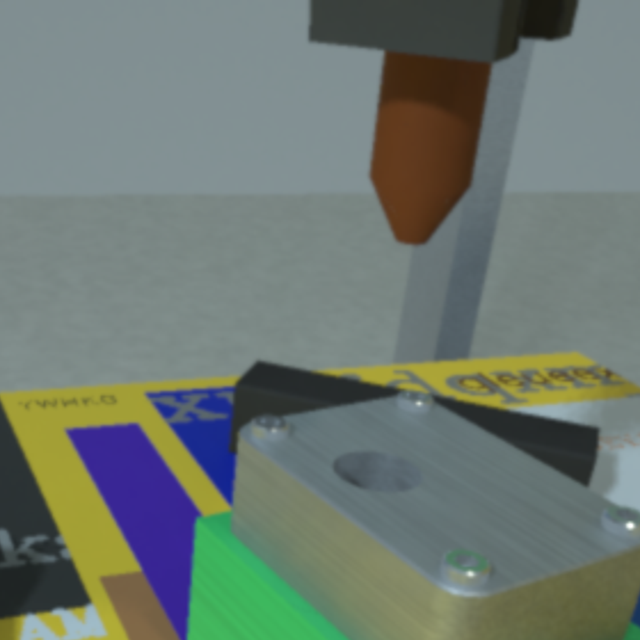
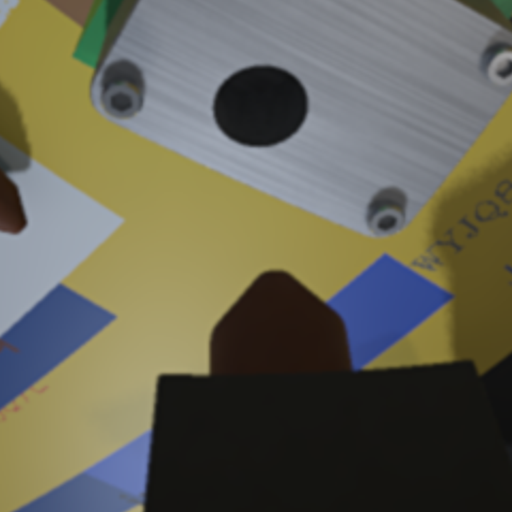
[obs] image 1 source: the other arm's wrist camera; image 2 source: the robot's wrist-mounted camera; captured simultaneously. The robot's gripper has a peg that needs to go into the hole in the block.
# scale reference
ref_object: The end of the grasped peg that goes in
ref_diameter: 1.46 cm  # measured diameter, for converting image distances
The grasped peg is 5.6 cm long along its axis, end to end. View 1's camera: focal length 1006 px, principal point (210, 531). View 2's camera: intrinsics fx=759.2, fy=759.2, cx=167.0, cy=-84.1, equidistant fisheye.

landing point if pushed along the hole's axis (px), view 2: (257, 116)
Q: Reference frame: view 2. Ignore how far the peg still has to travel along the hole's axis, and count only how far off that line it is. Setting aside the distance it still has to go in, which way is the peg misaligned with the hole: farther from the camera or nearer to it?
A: Farther
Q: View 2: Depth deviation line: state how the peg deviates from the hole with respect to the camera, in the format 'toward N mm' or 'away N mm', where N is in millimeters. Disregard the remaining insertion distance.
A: away 1.5 mm
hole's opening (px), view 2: (260, 107)
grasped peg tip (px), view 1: (411, 240)
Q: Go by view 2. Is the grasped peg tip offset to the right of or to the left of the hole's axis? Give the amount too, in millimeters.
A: left, 0.6 mm
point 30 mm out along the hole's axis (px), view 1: (407, 296)
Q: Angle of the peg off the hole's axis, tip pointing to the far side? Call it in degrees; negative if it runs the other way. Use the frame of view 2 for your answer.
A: -3.0
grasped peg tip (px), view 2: (274, 283)
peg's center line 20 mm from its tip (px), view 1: (432, 94)
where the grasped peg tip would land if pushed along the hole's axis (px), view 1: (371, 473)
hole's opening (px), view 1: (377, 471)
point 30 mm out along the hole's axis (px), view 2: (273, 227)
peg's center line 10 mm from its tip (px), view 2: (279, 349)
